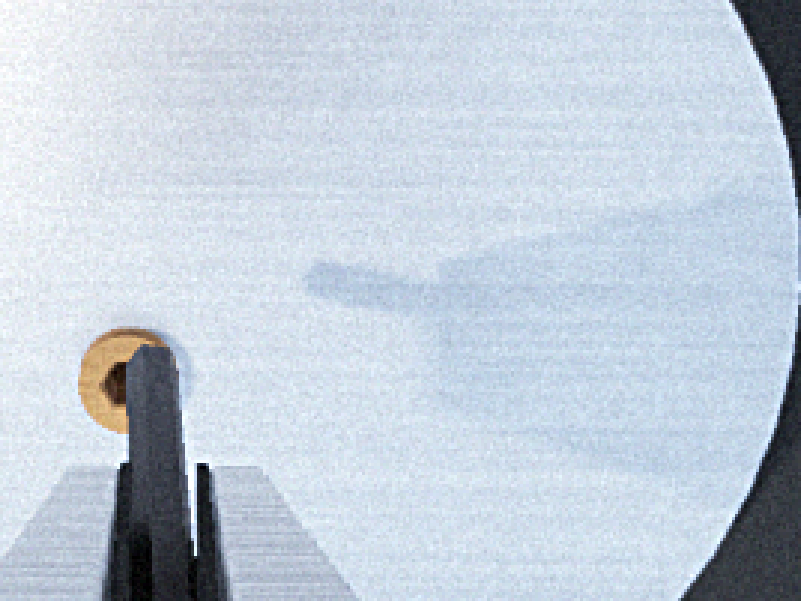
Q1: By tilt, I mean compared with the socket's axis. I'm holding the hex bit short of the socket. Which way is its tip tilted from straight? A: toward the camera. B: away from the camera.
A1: A

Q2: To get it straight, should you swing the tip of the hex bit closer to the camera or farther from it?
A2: farther

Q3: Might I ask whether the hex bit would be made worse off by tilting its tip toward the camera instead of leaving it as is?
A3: Yes

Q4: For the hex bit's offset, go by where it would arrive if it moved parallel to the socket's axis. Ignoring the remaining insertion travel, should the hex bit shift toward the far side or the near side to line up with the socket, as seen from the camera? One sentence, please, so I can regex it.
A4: It should shift toward the far side.

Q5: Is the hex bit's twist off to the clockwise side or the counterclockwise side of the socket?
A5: clockwise

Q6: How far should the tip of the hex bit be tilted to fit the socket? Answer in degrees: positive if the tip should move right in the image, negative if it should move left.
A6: +2°

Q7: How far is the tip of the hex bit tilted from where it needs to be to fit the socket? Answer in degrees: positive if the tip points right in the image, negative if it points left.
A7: -2°

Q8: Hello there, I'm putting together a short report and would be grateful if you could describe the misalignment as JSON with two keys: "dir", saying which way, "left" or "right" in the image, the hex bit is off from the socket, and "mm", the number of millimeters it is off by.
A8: {"dir": "right", "mm": 2.1}
